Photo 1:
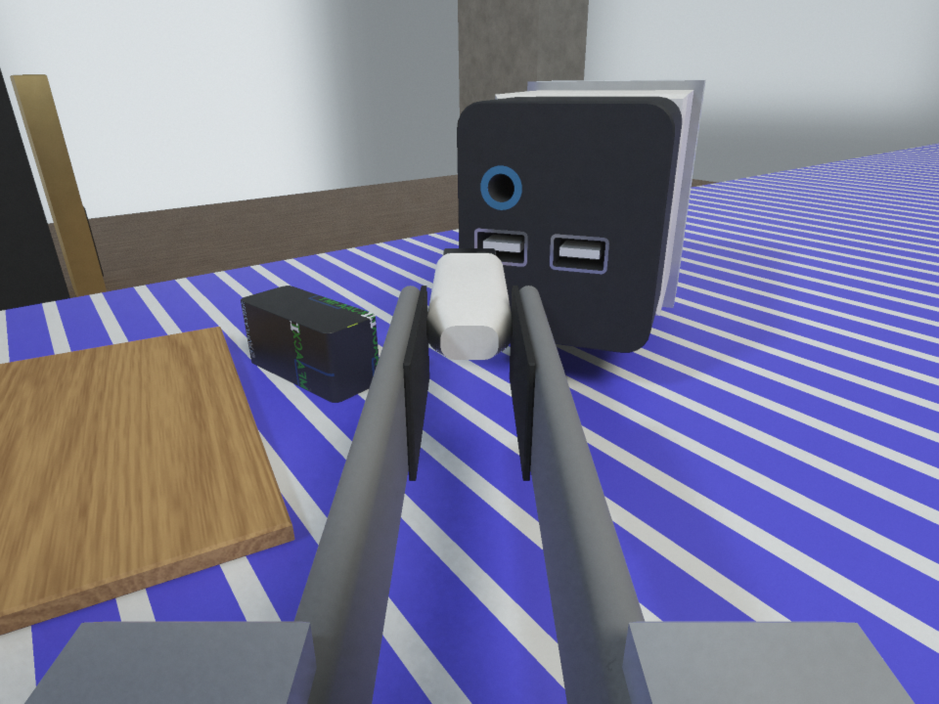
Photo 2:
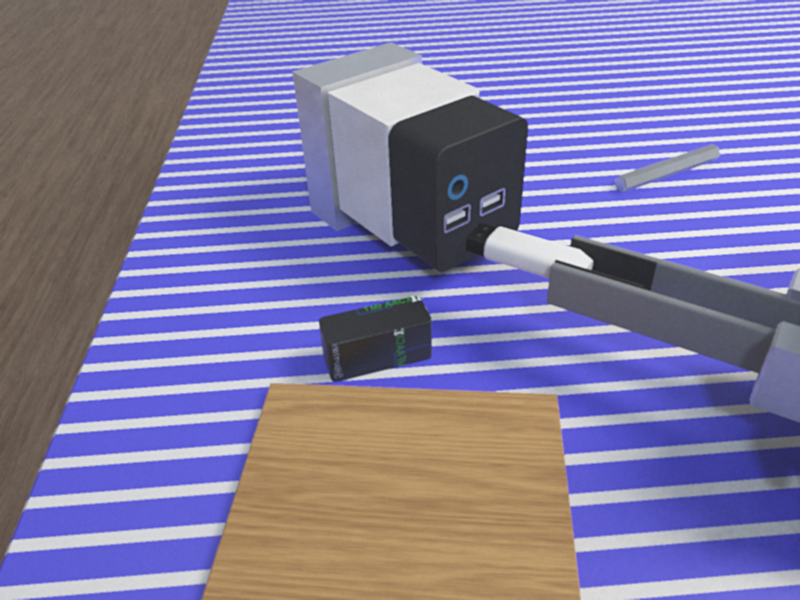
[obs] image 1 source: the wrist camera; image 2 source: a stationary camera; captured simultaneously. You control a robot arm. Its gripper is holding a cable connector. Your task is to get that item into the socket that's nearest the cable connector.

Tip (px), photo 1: (469, 262)
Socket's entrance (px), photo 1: (500, 247)
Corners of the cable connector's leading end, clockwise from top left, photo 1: (443, 248), (495, 248), (494, 276), (444, 276)
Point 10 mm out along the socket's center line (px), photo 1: (487, 257)
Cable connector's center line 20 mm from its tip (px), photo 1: (469, 288)
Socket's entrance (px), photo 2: (457, 218)
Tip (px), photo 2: (473, 236)
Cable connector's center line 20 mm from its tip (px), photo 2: (518, 250)
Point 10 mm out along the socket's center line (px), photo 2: (473, 228)
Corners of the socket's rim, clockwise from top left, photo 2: (445, 216), (468, 205), (468, 220), (445, 231)
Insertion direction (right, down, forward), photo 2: [-0.61, -0.49, 0.63]
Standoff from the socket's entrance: 13.7 mm
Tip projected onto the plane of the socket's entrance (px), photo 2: (451, 222)
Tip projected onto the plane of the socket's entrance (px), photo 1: (487, 248)
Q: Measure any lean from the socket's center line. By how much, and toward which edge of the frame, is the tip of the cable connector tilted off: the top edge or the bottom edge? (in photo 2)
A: 14.4° toward the bottom edge
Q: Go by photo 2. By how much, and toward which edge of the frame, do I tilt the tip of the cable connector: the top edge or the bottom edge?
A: 14.4° toward the top edge
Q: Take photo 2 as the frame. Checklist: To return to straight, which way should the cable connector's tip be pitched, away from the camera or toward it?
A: The tip should be pitched 14.8° away from the camera.
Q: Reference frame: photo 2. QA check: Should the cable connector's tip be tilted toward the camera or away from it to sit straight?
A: The tip should be tilted 14.8° away from the camera.
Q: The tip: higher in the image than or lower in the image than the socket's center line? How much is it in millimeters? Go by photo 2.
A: 2.8 mm lower
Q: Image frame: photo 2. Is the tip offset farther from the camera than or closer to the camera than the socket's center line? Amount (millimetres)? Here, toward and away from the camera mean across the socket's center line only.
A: 2.1 mm closer
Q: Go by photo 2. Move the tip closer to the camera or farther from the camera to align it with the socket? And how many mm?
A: 2.1 mm farther
